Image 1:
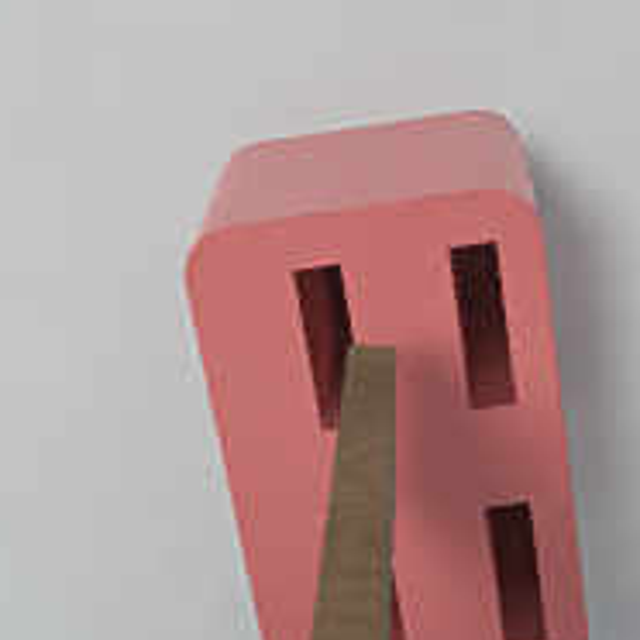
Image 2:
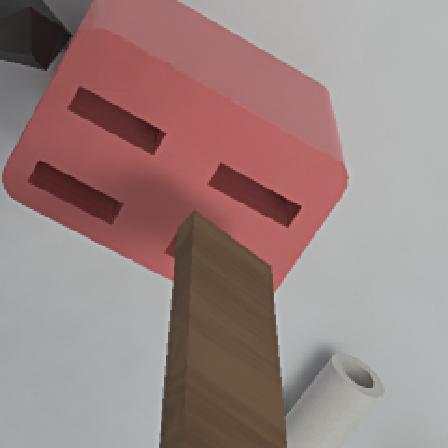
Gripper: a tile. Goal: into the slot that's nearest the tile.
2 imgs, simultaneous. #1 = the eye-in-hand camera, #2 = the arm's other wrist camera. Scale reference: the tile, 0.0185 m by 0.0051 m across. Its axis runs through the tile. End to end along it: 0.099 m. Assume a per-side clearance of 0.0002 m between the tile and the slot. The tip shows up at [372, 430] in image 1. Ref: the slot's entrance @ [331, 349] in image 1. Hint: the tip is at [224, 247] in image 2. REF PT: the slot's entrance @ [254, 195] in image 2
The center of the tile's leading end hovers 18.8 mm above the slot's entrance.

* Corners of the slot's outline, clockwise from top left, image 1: [292, 270], [340, 263], [368, 425], [322, 431]
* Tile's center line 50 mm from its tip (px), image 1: [358, 607]
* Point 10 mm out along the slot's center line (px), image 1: [327, 375]
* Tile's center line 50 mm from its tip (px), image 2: [225, 412]
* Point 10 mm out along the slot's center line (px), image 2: [255, 217]
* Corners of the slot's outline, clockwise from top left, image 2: [221, 162], [302, 206], [287, 228], [206, 184]
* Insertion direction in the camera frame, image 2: [0.00, -0.43, 0.90]
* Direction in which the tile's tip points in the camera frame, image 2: [-0.02, -0.44, 0.90]
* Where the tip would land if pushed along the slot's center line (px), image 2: [226, 204]
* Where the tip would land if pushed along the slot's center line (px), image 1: [375, 377]

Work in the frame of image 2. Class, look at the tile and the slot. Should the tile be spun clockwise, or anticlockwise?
anticlockwise

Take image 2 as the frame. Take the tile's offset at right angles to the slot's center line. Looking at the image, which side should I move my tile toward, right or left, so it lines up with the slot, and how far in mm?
Right, 6 mm

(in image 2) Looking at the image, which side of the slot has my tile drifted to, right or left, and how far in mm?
Left, 6 mm

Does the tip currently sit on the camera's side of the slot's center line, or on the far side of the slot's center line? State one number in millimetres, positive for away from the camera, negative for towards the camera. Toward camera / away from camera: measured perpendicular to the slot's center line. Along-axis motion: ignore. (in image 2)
2

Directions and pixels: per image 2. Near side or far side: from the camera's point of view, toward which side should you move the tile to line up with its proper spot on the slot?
Near side

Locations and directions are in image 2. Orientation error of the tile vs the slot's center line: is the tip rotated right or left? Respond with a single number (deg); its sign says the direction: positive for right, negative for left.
-1

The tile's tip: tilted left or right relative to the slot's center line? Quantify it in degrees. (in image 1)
0 degrees

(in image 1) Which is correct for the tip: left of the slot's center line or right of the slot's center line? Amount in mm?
Right, 5 mm

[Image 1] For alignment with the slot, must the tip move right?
No
